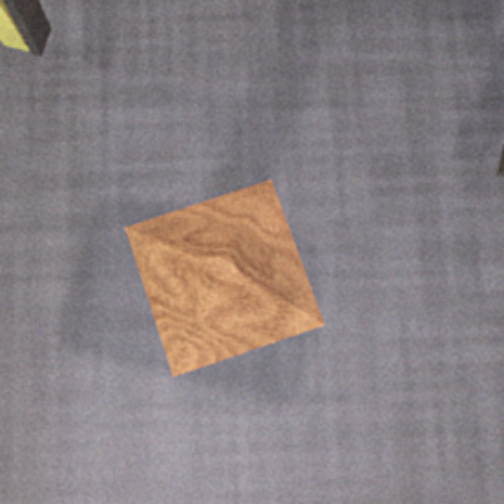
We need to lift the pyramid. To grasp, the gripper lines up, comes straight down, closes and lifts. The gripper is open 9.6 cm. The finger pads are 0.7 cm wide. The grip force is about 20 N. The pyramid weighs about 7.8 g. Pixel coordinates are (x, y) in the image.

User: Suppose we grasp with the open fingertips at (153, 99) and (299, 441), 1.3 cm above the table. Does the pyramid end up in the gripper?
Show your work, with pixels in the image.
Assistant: Way in: clear.
The fingers overlap it by 0.6 cm from their tips.
They meet a corner or a slope.
That's too steep for friction to hold.
Answer: No
